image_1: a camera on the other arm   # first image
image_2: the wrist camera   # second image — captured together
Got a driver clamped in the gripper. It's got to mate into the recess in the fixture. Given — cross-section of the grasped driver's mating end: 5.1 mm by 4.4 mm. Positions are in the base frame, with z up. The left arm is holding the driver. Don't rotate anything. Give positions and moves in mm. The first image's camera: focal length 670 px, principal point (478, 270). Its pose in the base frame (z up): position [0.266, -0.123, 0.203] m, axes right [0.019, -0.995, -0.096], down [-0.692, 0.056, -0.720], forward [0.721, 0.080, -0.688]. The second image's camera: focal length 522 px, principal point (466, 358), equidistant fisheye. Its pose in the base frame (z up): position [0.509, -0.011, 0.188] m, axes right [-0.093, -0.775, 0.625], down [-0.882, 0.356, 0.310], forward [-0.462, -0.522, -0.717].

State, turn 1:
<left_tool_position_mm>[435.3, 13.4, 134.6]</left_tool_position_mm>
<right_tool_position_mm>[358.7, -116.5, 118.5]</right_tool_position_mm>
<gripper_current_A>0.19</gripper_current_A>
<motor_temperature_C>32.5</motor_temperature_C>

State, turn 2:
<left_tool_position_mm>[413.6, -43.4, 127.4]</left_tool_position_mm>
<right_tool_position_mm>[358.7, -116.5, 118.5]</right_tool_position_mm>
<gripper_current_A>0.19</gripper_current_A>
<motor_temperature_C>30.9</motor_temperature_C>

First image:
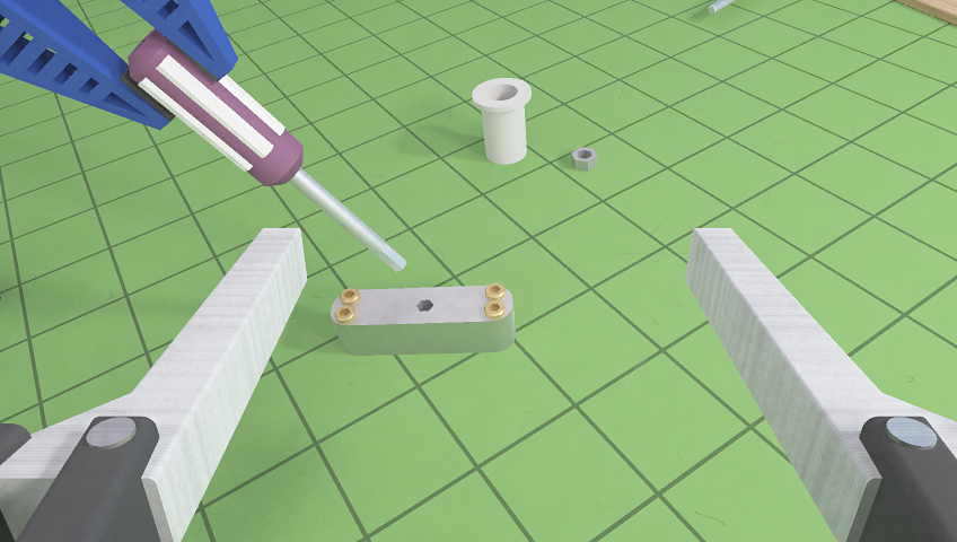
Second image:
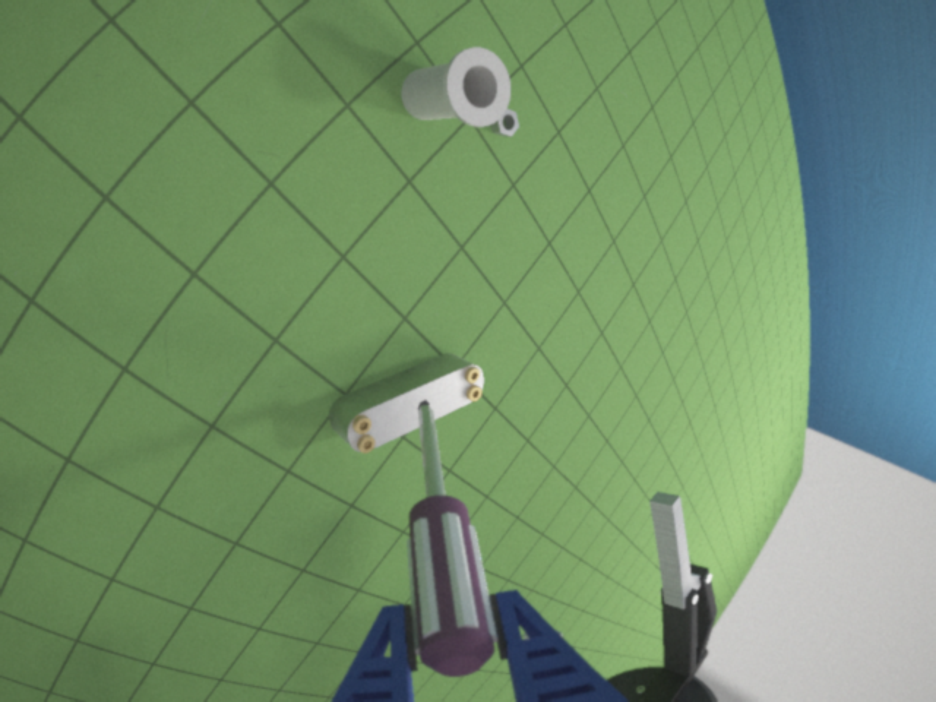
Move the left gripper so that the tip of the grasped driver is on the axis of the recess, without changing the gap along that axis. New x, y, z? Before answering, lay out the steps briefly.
Now at [413.6, -43.4, 127.4]
Move by [-6.4, -6.2, 0.0]
x: 413.6 - 6.4 = 407.2
y: -43.4 - 6.2 = -49.6
z: 127.4 + 0.0 = 127.4
Final answer: [407.2, -49.6, 127.4]
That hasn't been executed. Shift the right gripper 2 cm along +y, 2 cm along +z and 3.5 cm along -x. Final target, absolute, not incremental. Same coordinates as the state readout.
[323.7, -96.5, 138.5]
